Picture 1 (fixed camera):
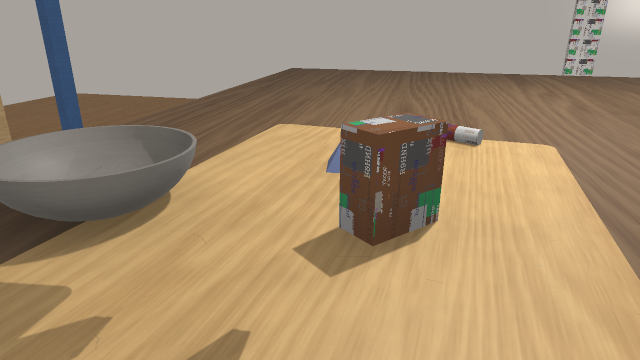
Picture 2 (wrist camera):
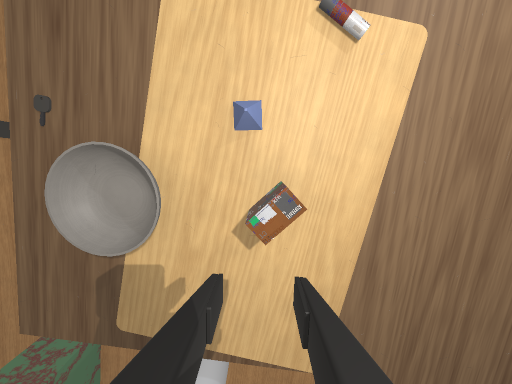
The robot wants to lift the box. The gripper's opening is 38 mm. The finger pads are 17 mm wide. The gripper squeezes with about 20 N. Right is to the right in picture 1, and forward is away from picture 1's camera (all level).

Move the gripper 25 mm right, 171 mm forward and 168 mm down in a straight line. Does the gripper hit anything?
No
